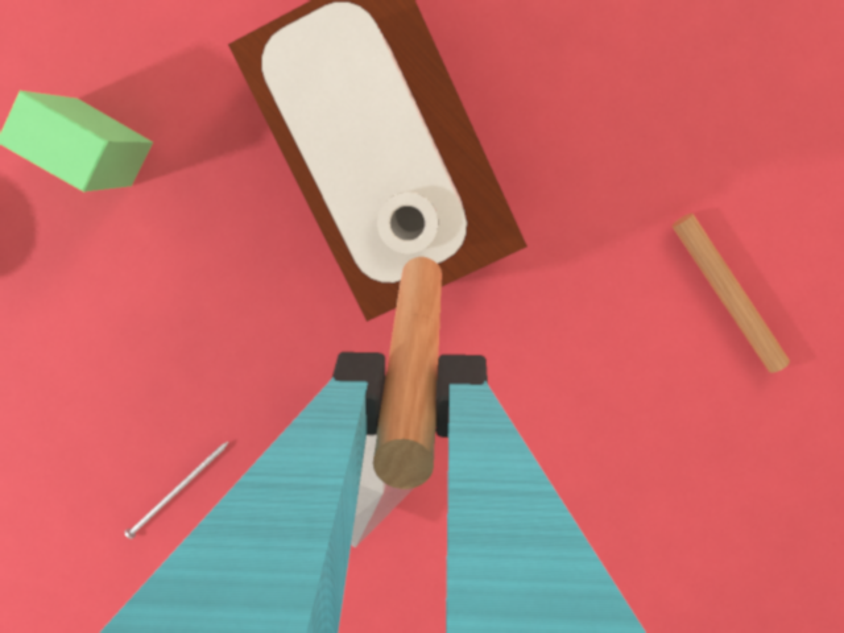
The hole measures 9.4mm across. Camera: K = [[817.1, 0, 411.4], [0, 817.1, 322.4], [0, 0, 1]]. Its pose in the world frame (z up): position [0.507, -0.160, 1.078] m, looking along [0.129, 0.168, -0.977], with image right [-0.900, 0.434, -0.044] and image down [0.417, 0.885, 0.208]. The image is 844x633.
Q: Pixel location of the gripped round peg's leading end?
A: (421,275)
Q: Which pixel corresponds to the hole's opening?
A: (407,223)
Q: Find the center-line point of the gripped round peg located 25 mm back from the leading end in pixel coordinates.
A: (416,325)
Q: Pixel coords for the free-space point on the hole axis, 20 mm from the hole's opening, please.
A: (403,230)
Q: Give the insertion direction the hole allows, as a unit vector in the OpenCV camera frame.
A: [0.04, -0.21, 0.98]
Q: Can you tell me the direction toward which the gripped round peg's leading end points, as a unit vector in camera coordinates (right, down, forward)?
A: [0.05, -0.44, 0.90]
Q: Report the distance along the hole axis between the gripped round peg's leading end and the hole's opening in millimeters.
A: Can't tell exactly from nearly end-on: roughly 27 to 50 mm. A side view would settle it.
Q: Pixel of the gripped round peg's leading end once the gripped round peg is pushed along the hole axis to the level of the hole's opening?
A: (426,252)
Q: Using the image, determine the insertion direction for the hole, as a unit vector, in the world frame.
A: [0.00, 0.00, -1.00]
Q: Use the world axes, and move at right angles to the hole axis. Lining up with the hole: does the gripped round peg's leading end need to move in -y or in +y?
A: -y
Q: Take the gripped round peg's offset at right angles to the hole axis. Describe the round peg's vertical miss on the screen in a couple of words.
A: Too far down
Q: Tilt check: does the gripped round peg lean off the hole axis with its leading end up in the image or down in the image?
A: up
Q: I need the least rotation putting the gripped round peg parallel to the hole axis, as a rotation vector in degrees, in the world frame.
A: [12, -6, 0]
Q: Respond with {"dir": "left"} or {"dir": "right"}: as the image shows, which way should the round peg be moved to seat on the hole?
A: {"dir": "left"}
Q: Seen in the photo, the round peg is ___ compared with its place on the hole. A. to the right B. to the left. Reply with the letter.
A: A
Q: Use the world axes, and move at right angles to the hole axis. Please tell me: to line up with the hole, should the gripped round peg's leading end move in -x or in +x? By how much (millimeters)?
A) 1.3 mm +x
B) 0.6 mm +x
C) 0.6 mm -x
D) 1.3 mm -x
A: A
